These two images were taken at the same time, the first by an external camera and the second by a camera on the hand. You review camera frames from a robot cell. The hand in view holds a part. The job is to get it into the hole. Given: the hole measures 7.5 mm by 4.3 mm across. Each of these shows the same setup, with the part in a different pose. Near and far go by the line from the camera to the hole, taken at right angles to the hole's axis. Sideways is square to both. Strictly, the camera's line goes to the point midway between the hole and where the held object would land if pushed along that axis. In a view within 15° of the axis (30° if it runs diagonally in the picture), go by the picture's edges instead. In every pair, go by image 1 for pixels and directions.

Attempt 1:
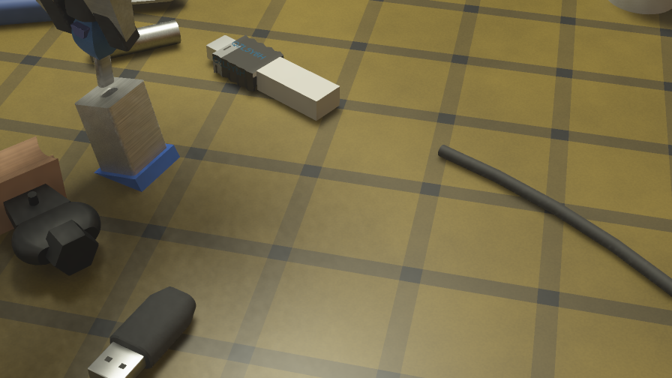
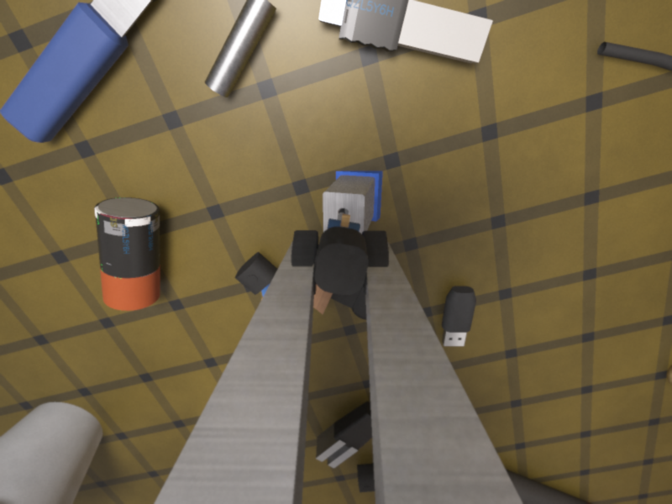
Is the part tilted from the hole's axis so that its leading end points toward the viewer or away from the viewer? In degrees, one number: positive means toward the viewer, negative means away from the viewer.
-10
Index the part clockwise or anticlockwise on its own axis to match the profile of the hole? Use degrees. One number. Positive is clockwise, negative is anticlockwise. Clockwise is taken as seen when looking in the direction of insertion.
-10
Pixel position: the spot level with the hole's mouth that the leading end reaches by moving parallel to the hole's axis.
[109, 91]
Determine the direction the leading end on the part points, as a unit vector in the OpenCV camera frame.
[-0.01, 0.77, 0.63]

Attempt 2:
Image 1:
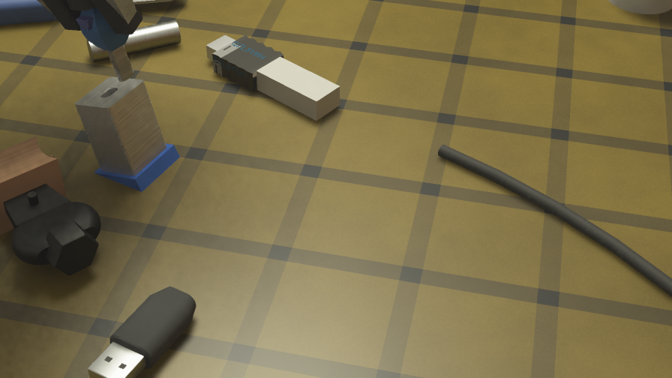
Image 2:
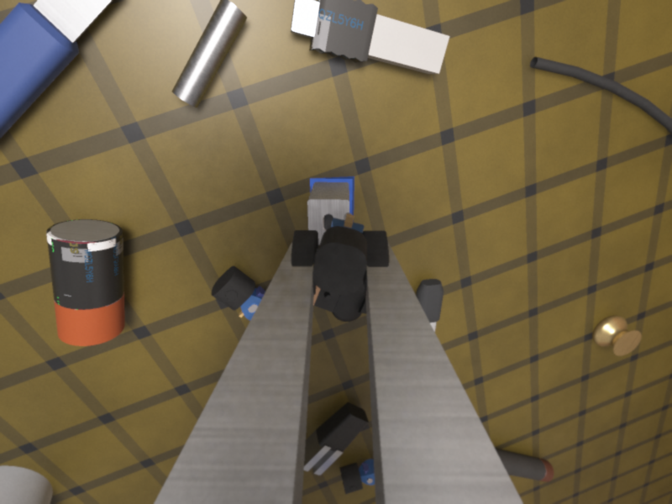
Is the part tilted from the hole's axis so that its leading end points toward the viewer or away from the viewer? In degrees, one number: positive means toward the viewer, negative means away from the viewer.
3
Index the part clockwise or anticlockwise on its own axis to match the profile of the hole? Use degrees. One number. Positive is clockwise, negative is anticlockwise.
-12
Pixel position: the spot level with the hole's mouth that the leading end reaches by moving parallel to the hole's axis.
[131, 89]
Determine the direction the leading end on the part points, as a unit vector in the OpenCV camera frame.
[0.25, 0.82, 0.51]

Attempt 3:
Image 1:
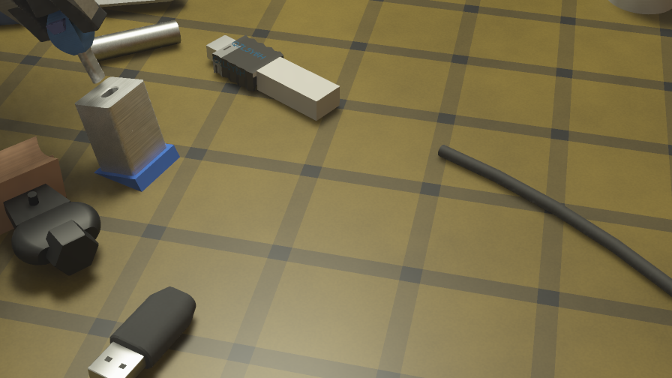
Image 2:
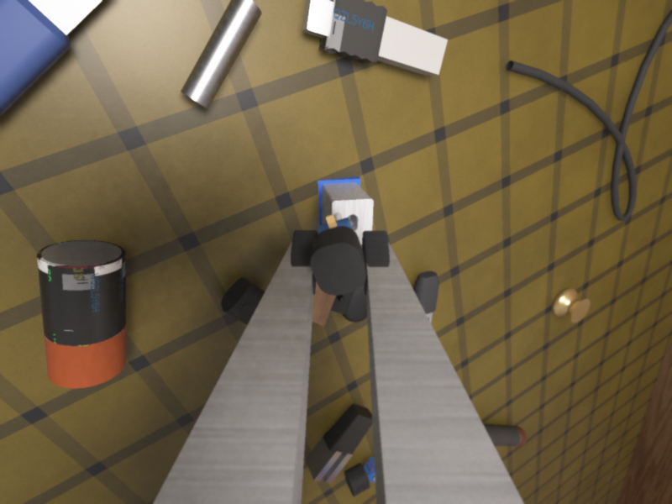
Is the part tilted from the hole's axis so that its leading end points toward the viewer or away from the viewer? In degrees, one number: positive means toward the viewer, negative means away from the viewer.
8
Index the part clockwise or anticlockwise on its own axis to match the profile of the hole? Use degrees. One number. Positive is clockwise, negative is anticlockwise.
18
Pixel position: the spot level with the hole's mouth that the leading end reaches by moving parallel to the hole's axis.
[102, 86]
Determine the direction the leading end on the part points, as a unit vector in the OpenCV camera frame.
[0.37, 0.82, 0.44]

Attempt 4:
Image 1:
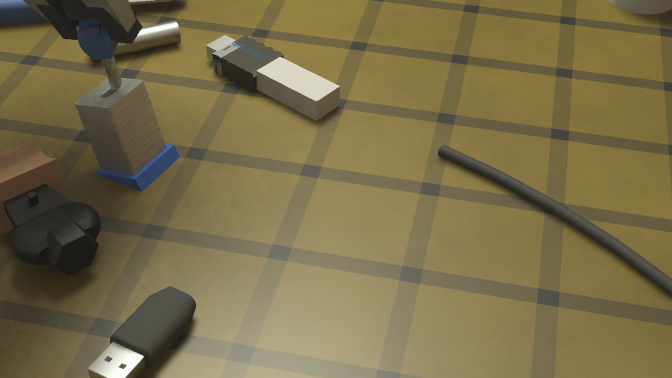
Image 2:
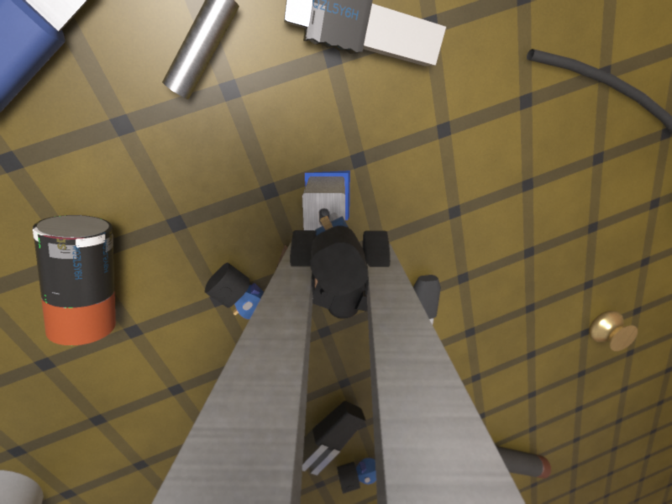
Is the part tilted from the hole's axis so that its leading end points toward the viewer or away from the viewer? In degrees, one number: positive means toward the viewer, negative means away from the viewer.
-2
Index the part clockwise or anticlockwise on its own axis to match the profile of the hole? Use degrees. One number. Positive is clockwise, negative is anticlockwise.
28
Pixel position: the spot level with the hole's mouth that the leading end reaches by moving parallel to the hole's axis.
[119, 92]
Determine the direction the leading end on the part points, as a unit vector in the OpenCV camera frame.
[0.17, 0.81, 0.56]
